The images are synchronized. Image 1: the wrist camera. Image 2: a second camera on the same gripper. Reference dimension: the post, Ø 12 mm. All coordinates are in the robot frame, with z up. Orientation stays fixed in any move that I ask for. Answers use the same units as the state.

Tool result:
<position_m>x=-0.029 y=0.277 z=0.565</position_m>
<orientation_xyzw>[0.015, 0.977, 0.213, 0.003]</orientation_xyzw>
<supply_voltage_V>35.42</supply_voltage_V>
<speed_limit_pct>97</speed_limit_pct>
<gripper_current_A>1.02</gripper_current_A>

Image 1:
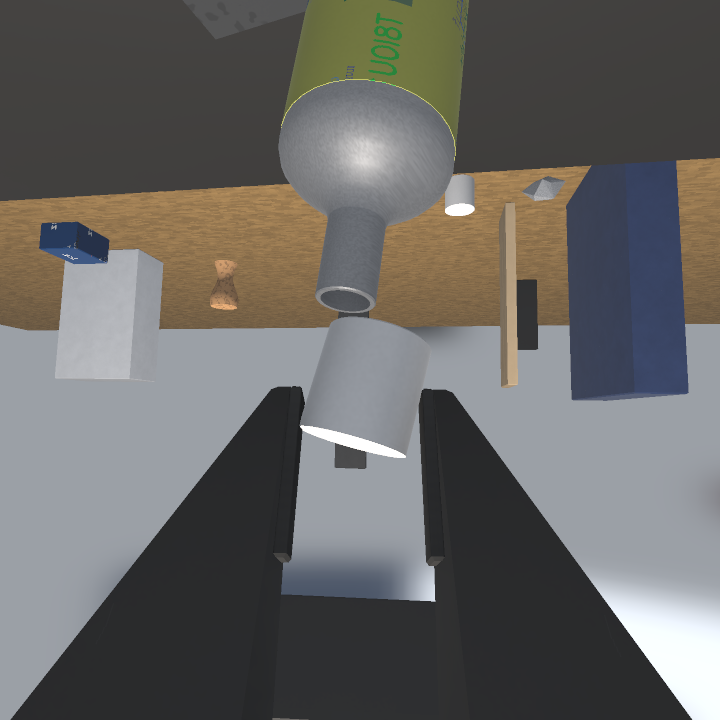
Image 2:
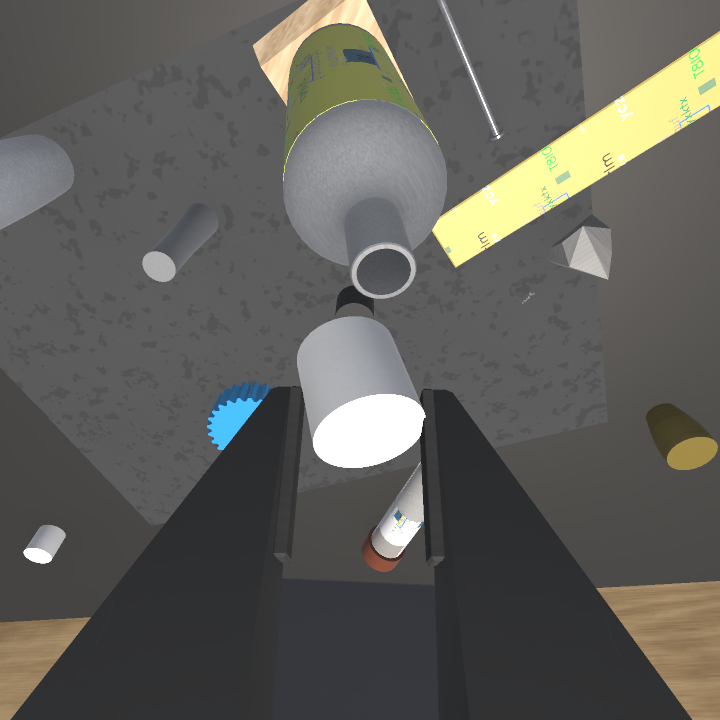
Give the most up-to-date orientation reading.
[0.015, 0.977, 0.213, 0.003]
